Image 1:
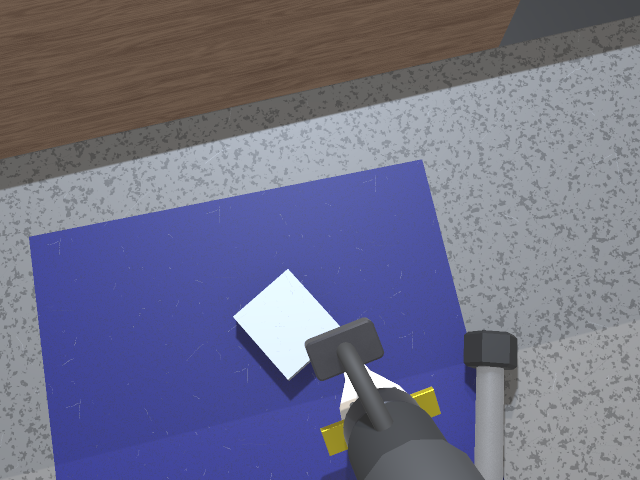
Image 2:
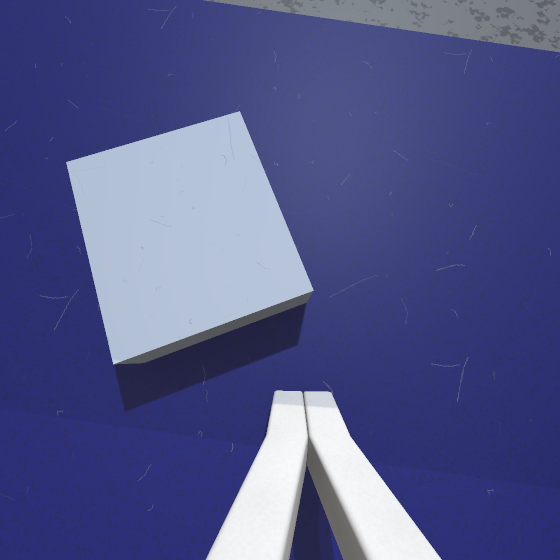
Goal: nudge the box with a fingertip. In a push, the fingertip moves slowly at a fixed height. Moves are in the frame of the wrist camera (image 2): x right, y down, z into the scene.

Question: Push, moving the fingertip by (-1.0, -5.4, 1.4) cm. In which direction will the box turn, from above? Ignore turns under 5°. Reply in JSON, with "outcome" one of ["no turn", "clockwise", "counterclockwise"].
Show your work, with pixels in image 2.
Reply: The push goes from (302, 406) to (273, 253).
In image 2, it goes mostly up.
The center of mass is at (192, 235). Projected to the push's height, it's at (195, 240).
The push's line passes right of the center of mass.
Pushing up, right of the center of mass, turns it counterclockwise.
Answer: {"outcome": "counterclockwise"}

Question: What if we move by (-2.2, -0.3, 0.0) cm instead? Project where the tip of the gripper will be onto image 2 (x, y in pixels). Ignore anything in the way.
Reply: (239, 396)

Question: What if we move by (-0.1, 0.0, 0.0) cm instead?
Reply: (298, 406)
